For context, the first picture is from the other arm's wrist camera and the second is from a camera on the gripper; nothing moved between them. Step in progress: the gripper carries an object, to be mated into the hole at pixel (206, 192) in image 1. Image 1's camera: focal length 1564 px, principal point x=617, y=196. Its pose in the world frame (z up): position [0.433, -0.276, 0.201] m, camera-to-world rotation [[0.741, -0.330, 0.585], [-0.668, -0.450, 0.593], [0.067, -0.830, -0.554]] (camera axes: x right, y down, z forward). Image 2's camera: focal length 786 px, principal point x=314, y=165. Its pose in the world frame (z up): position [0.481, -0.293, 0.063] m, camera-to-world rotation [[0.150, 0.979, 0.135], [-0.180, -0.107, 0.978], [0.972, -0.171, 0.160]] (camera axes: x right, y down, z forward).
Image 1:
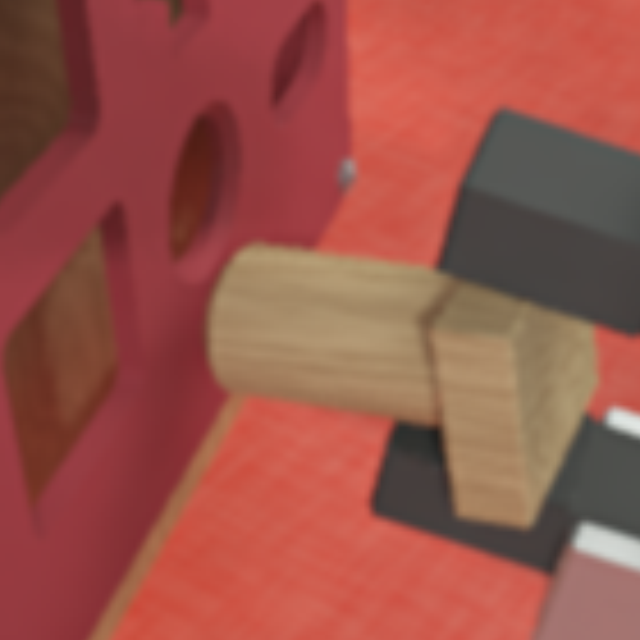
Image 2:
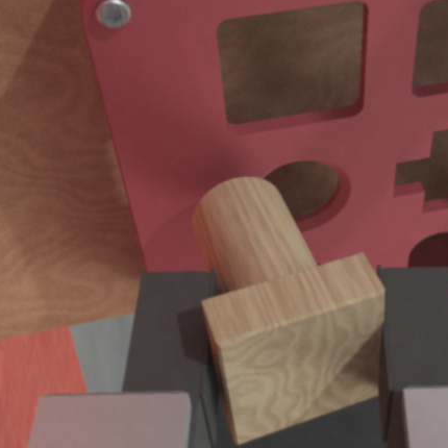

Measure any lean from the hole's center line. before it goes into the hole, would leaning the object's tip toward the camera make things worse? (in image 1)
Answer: no
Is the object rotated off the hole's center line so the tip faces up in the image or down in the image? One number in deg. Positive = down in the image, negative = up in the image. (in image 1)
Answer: 1
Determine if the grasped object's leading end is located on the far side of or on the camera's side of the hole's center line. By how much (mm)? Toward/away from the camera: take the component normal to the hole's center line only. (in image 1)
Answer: 4.3 mm to the far side
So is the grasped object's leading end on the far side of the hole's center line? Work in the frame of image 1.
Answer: Yes
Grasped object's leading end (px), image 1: x=235, y=317
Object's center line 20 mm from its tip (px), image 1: x=376, y=337
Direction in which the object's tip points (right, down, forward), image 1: [-0.96, -0.11, 0.27]
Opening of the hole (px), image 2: x=298, y=198
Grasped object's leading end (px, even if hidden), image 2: x=235, y=208
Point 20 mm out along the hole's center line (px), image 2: x=320, y=268
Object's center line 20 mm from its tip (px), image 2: x=264, y=273
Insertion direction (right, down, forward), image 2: [-0.23, -0.69, 0.68]
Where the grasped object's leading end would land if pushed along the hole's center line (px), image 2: x=231, y=191
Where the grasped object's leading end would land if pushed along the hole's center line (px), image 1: x=197, y=311
